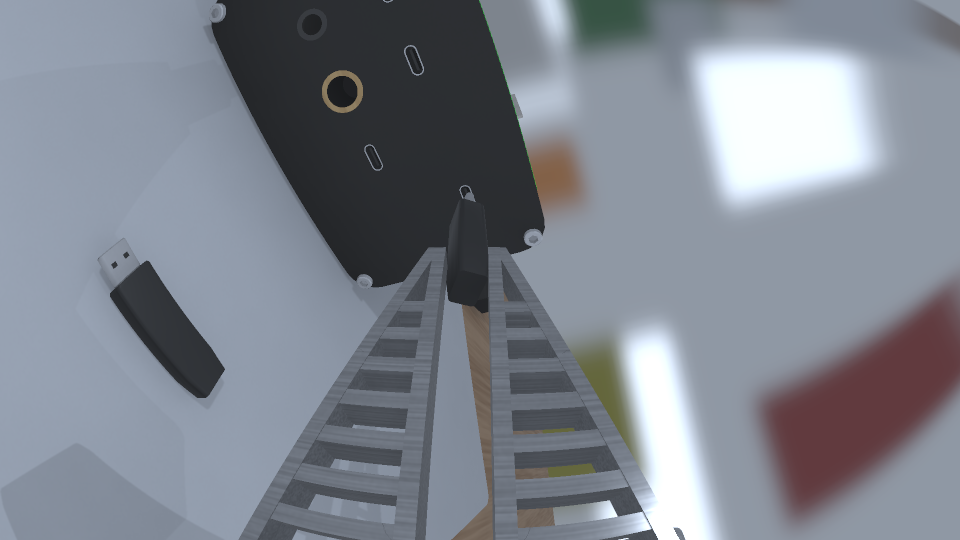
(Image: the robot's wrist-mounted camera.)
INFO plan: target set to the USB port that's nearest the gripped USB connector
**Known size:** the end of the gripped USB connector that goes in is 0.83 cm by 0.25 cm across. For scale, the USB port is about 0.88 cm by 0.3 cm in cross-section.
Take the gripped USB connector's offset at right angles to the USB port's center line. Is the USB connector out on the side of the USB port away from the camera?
No

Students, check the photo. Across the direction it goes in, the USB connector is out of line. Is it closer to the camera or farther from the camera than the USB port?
Closer

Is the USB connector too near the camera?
Yes

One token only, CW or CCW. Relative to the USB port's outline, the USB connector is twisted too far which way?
CW

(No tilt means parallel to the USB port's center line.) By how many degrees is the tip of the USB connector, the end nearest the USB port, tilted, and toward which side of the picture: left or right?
2° to the left

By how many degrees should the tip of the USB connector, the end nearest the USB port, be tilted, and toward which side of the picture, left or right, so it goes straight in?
2° to the right

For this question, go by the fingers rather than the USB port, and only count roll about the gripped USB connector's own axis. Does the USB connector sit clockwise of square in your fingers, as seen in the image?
Yes

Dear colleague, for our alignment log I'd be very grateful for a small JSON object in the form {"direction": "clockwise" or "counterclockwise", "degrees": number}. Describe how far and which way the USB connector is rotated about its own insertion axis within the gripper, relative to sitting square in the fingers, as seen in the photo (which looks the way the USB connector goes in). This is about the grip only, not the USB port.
{"direction": "clockwise", "degrees": 20}
